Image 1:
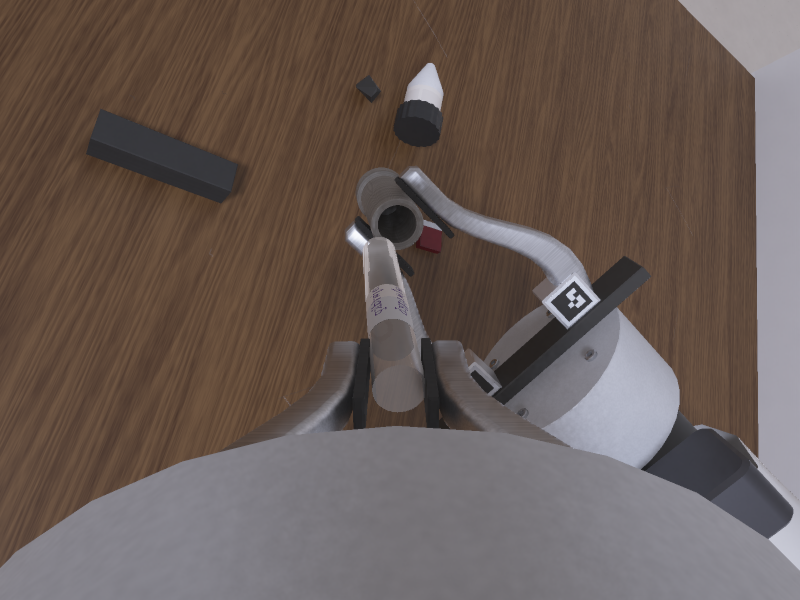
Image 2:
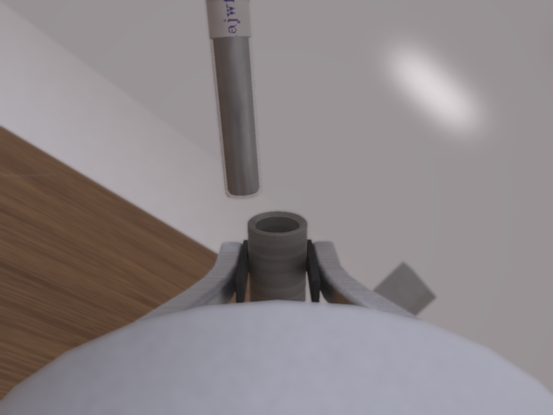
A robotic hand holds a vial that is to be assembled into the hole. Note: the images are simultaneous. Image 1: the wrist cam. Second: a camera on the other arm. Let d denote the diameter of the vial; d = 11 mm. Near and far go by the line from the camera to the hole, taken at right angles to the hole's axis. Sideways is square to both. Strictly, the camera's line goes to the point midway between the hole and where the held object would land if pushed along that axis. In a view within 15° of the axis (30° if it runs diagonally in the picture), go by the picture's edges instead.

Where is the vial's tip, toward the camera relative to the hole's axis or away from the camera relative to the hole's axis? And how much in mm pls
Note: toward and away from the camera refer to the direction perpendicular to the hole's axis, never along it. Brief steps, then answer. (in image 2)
Image 2: tip at [244, 194], hole at [277, 221]
Image 1: tip at [378, 251], hole at [397, 225]
Let g be the gap along the axis, d the offset away from image 2's camera, and s the offset to the right in image 2
s ≈ -9.8 mm
In image 2 it looks 8.3 mm out along the axis: 0.92 g + 0.4 d + 0.02 s = 8.3
In image 1 it looks 4.9 mm out along the axis: 0.31 g - 0.89 d - 0.33 s = 4.9
Solving: g = 8.7 mm, d = 1.2 mm
Final answer: away, 1.2 mm
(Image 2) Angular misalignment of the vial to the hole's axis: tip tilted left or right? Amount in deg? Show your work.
Tip at [244, 194]
50 mm back along its center line: [228, 7]
If it were straight, that would be at [237, 6]
The difference has a component of 9.4 px left
At about 3.95 px/mm, that's 9.4 / 3.95 = 2.4 mm
Its tail end leans asin(2.4 / 50) = 3° that way, so its tip points right
Final answer: right, 3°
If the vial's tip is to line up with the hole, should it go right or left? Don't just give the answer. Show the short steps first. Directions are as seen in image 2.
Tip at [244, 194], hole at [277, 221]
Gap along the axis ≈ 8.8 mm
Pushed straight in, it lands at [245, 221]
Its miss has a component of 32.3 px left
Scale that way ≈ 3.29 px/mm
Offset = 32.3 / 3.29 = 9.8 mm
Final answer: right
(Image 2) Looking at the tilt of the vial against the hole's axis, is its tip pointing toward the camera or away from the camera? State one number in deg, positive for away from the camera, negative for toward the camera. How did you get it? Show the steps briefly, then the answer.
If it were straight, the vial would be seen about 70° from end-on
It's seen about 73° from end-on
Its tail end leans 73 - 70 = 3° away from the camera, so its tip points toward the camera
Final answer: -3
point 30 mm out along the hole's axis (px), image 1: [411, 252]
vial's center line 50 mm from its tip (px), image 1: [388, 314]
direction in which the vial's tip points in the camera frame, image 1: [-0.09, -0.40, 0.91]
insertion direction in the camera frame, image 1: [-0.15, -0.39, 0.91]
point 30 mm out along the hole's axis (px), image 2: [276, 122]
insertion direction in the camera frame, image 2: [0.00, 0.93, 0.37]
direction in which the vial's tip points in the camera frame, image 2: [0.05, 0.94, 0.33]
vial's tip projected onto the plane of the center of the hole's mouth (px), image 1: [375, 243]
